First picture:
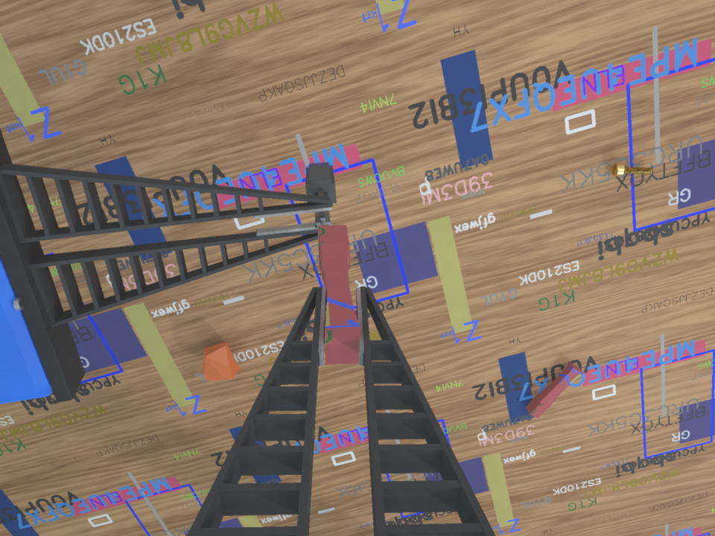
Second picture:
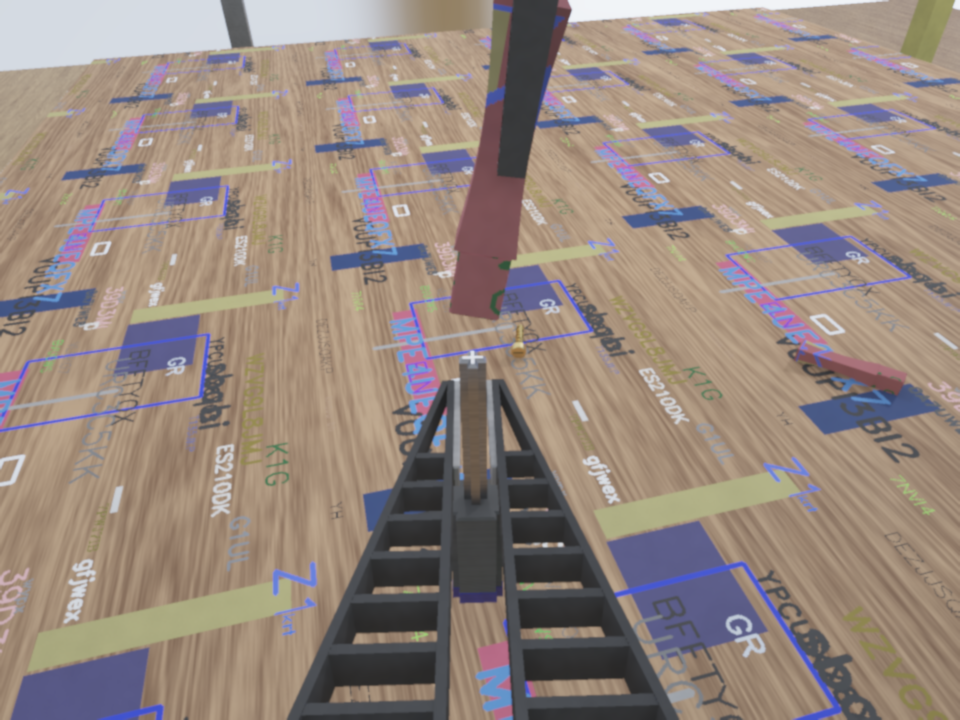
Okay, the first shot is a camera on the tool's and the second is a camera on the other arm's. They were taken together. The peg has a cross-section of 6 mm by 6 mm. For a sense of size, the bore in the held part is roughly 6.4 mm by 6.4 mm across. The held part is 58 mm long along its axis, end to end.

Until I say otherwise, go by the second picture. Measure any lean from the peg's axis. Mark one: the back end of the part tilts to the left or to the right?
right
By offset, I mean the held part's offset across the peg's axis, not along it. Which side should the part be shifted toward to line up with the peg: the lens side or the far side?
the lens side
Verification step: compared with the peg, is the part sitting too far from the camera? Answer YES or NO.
YES
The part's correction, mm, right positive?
-1 mm
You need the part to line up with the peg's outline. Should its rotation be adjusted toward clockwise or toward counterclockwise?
It should be adjusted toward counterclockwise.
